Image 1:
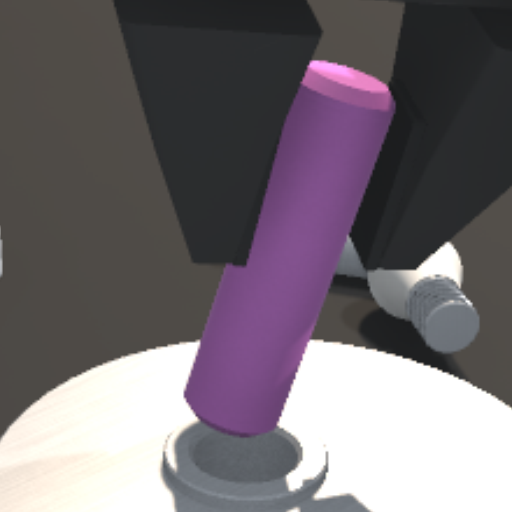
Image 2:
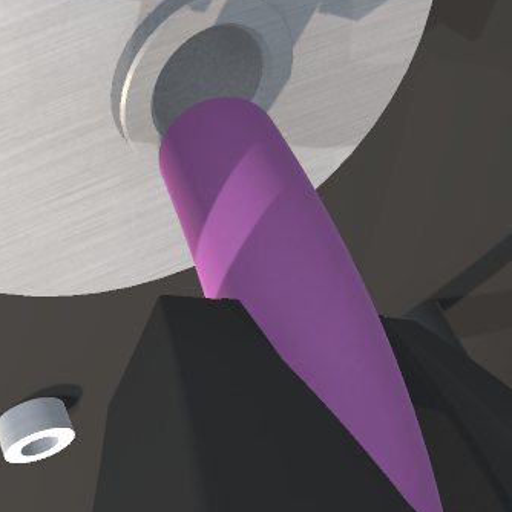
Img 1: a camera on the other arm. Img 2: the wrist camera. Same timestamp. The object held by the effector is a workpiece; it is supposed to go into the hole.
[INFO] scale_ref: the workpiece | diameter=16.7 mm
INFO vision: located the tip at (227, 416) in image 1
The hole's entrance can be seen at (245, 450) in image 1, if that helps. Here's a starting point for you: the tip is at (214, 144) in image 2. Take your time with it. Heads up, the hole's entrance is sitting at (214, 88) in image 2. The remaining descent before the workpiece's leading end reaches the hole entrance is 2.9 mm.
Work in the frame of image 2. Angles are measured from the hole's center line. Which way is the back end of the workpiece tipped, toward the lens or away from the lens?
Toward the lens
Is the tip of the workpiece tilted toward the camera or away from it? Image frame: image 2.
away
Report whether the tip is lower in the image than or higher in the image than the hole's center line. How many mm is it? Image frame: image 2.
4.9 mm lower
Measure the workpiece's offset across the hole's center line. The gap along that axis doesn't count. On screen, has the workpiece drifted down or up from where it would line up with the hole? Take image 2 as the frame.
Down
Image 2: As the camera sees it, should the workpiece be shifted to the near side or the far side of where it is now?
the near side
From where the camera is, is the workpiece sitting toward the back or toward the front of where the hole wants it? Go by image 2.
back
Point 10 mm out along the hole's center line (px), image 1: (247, 398)
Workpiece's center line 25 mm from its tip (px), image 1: (274, 285)
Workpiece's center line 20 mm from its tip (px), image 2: (269, 258)
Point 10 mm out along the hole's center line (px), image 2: (261, 141)
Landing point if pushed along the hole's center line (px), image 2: (202, 130)
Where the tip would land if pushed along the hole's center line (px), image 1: (227, 430)
